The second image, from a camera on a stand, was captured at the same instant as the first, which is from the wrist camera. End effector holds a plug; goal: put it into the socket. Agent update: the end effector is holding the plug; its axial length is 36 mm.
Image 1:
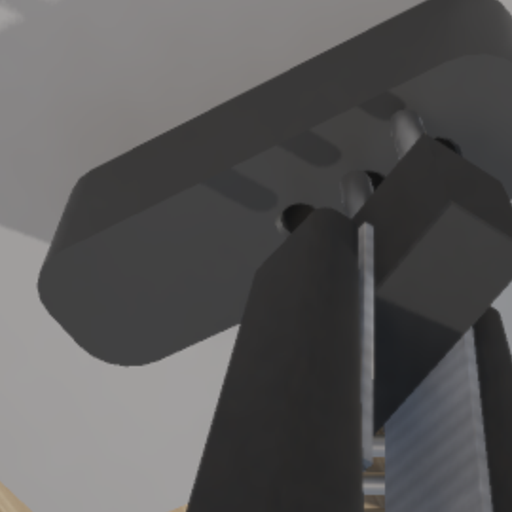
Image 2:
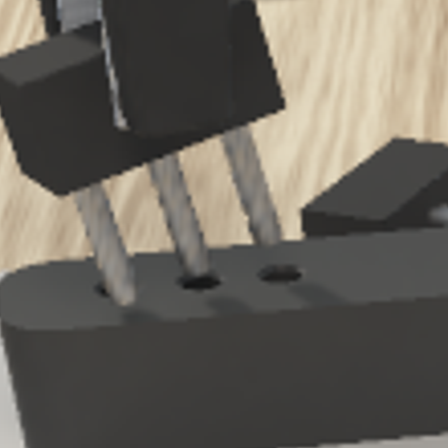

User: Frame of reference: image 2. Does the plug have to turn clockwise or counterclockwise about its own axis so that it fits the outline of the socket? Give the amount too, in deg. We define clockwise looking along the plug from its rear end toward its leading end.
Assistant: 23° clockwise

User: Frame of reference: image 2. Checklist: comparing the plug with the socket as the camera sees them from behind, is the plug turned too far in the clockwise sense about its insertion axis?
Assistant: No

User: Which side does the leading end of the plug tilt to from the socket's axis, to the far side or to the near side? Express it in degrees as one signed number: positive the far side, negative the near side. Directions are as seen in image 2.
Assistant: 1

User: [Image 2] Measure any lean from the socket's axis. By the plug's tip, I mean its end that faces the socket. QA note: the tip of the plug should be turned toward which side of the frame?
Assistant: Left

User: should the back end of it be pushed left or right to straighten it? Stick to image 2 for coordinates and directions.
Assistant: right

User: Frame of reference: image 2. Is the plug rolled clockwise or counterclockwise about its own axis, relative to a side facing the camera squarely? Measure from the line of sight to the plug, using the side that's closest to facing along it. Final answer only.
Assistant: Counterclockwise

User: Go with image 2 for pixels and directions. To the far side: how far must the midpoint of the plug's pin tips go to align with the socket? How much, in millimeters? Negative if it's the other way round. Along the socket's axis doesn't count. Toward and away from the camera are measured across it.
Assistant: 4
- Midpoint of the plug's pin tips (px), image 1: (355, 184)
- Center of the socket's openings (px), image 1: (367, 190)
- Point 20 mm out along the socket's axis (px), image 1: (370, 278)
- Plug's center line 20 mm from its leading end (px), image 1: (374, 263)
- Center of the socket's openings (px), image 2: (201, 280)
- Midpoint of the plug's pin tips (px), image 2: (197, 268)
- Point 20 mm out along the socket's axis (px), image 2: (178, 148)
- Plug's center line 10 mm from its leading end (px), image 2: (176, 204)
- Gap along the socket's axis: 4 mm
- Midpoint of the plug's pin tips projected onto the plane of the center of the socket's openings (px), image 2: (201, 291)
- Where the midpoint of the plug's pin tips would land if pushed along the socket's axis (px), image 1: (354, 170)

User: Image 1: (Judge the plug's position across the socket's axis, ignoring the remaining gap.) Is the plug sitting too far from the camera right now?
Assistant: No

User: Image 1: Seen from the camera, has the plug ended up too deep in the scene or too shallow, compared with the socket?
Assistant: Too shallow

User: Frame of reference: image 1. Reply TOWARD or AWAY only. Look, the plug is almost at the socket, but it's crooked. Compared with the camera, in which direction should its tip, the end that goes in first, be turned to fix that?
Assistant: TOWARD

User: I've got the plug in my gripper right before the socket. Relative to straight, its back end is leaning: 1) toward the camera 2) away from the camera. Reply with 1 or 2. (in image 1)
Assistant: 1
